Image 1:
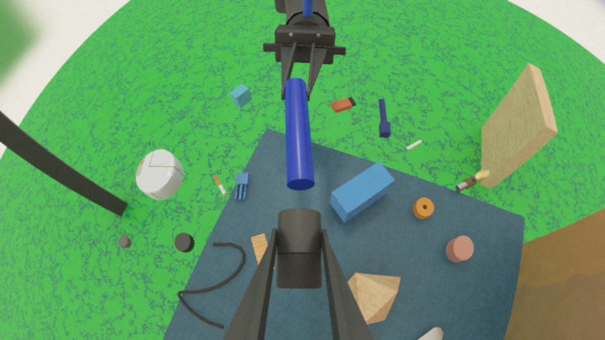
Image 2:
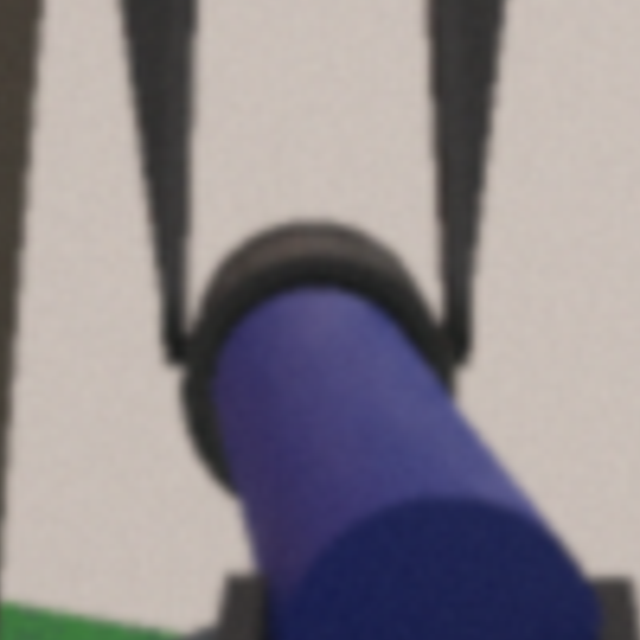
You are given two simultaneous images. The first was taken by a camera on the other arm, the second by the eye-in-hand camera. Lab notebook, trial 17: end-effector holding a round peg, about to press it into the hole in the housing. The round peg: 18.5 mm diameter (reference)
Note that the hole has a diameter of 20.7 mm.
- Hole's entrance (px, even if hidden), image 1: [299, 214]
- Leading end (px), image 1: [300, 184]
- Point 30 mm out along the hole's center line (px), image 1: [299, 172]
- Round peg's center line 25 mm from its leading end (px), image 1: [299, 152]
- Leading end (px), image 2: [316, 390]
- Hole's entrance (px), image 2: [319, 392]
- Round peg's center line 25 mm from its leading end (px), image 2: [339, 439]
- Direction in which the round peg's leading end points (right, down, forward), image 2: [-0.15, 0.01, 0.99]
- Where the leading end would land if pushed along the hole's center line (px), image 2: [312, 363]
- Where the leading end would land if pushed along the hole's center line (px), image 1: [300, 213]
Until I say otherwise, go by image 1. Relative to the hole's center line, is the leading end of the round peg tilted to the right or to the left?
Right
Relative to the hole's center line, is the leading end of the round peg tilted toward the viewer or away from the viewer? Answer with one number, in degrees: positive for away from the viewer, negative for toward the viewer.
-1.4
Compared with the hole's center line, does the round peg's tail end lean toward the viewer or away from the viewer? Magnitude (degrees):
Away, 1.4 degrees
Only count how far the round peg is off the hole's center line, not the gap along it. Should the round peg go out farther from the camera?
Yes
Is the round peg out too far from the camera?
No
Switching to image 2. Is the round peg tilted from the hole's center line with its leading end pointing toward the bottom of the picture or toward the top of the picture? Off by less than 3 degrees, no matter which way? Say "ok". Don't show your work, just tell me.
ok
